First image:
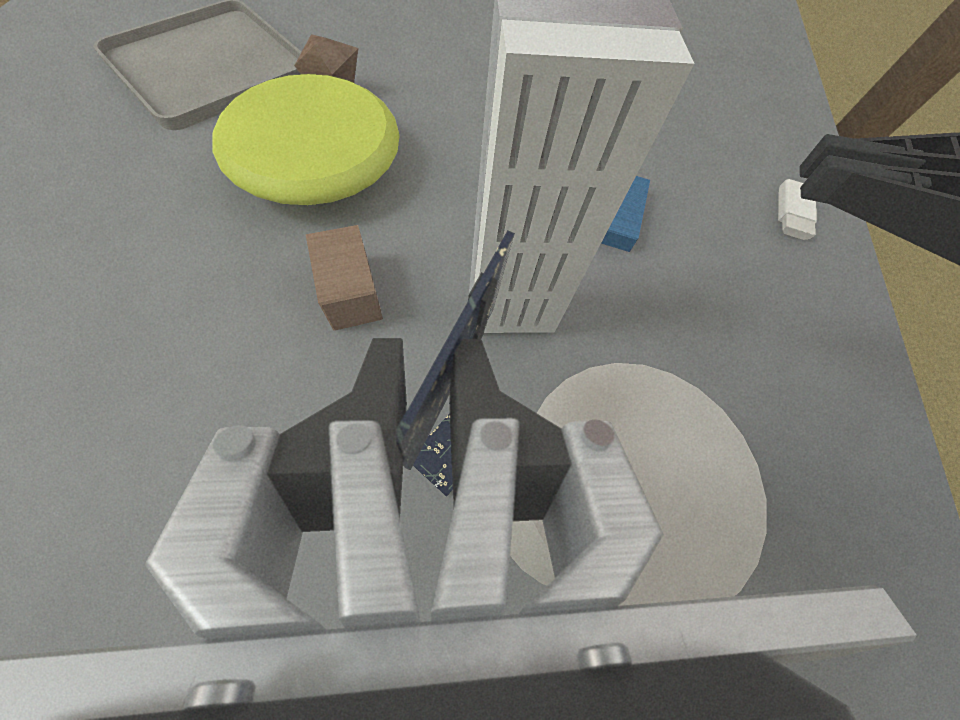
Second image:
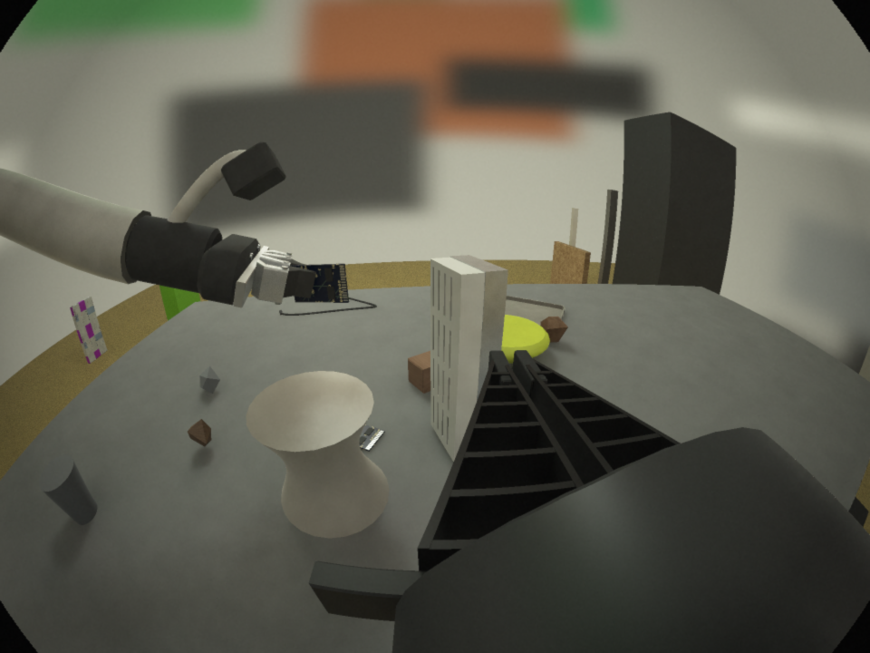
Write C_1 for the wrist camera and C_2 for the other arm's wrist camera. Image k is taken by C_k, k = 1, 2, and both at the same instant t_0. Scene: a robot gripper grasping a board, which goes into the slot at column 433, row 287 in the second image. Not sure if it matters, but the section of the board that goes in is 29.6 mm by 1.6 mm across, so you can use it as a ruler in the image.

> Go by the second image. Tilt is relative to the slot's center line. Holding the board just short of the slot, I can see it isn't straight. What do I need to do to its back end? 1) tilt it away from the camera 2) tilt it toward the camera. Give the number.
2
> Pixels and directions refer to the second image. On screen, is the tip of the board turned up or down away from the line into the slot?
down
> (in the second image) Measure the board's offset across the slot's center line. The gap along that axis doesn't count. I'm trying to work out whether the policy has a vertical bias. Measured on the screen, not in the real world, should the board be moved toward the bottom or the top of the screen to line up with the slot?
Bottom
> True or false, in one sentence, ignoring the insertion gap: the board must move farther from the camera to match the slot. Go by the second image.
False, it must not move farther from the camera.
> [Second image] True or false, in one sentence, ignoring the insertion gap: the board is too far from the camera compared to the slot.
True, it is too far from the camera.
